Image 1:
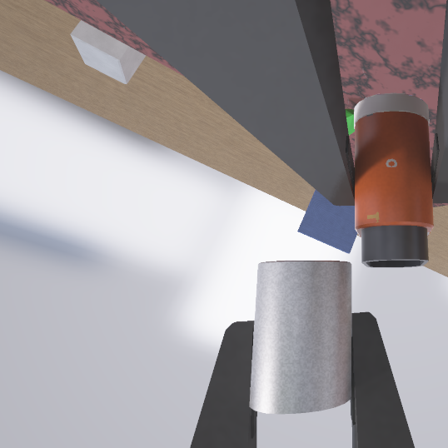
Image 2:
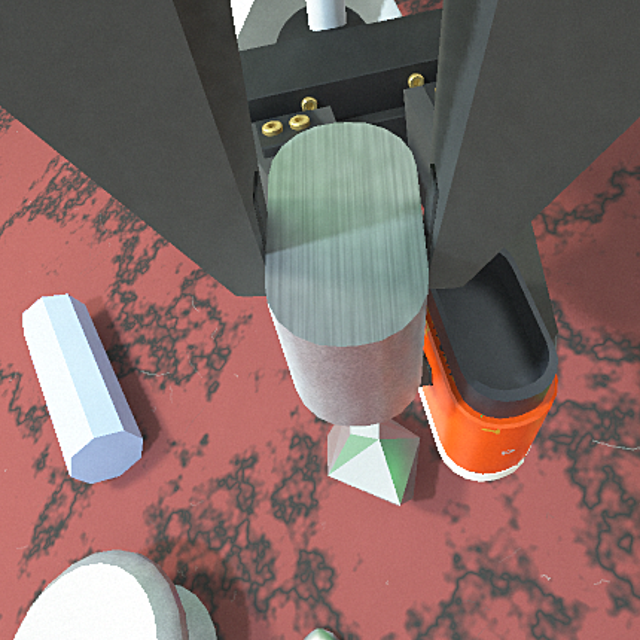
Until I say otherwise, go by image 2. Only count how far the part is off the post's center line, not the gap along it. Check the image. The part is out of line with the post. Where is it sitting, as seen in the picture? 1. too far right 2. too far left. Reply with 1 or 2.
2

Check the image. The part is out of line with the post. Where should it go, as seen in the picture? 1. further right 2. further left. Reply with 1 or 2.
1

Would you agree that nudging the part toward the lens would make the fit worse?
Yes

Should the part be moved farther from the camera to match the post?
Yes

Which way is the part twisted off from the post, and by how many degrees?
Clockwise, 12°

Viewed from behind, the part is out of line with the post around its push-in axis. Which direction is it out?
Clockwise

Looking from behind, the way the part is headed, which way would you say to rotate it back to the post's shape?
Counterclockwise.
